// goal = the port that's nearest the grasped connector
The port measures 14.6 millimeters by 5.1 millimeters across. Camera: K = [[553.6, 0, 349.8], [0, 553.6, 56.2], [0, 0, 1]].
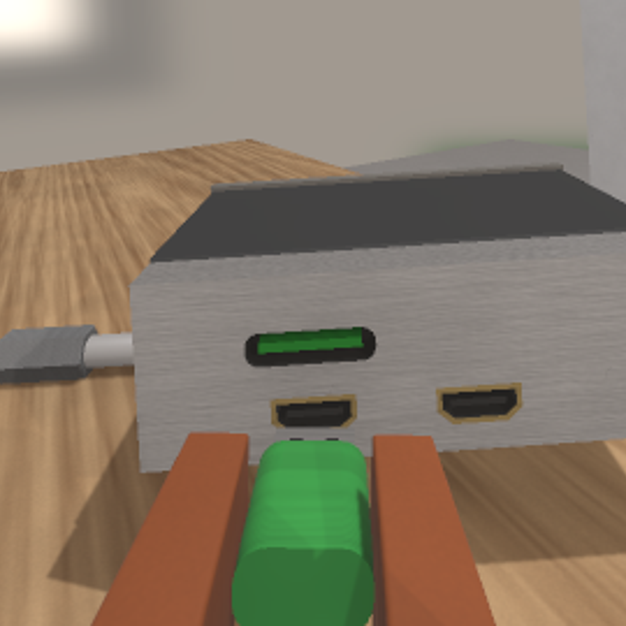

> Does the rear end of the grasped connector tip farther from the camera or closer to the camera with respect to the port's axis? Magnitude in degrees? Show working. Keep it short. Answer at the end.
If it were straight, the grasped connector would be seen about 35° from end-on
It's seen about 28° from end-on
Its rear end leans 35 - 28 = 7° closer to the camera, so its tip points farther from the camera
Answer: 7° closer
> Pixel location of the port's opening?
(314, 415)
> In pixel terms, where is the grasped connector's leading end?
(315, 440)
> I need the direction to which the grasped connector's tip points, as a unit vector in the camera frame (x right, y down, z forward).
[-0.02, 0.11, 0.99]
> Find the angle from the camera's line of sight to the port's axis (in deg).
33
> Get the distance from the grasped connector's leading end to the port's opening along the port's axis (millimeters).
8.0
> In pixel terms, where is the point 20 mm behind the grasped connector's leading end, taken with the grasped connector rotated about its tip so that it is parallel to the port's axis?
(308, 536)
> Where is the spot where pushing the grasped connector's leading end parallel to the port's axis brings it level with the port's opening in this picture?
(317, 411)
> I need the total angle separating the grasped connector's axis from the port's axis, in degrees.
7
